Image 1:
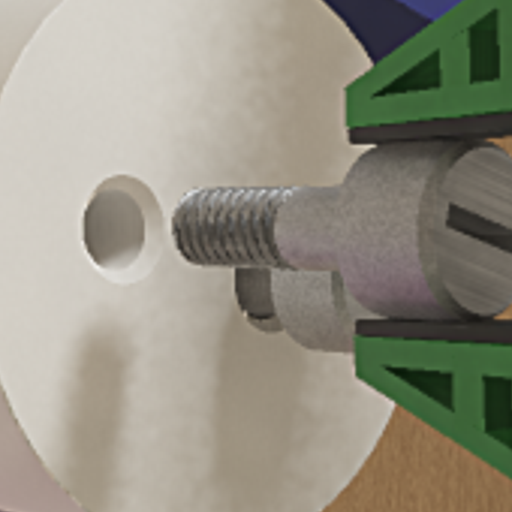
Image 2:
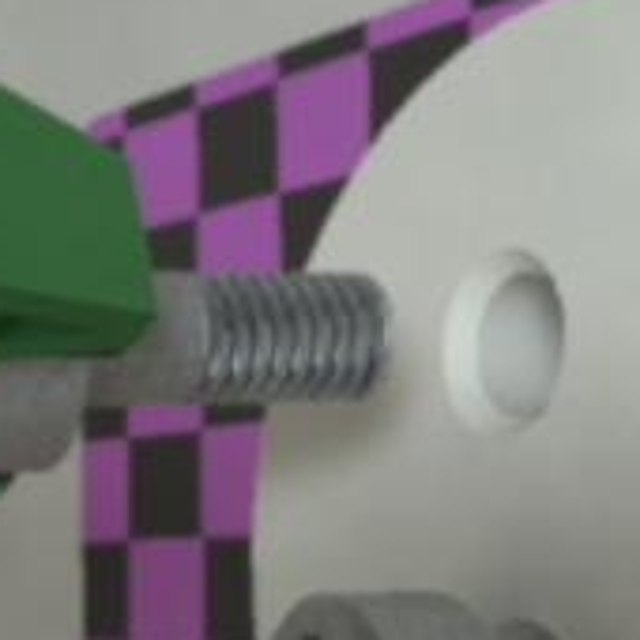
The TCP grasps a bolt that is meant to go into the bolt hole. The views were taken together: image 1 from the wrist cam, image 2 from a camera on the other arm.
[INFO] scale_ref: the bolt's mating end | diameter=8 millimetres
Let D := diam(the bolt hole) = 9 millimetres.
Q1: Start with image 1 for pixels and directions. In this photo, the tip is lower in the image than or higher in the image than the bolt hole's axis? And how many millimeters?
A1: 0.1 mm higher
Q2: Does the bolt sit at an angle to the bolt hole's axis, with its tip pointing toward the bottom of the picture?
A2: No
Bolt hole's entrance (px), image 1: (123, 229)
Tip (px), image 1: (197, 226)
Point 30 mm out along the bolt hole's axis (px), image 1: (385, 221)
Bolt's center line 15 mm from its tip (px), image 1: (334, 228)
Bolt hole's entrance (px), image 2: (500, 344)
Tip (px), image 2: (360, 337)
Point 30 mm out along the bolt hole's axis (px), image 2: (49, 328)
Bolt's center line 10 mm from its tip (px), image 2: (208, 338)
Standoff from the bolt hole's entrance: 9.9 mm
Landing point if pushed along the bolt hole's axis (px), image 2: (501, 342)
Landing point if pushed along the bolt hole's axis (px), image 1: (123, 228)
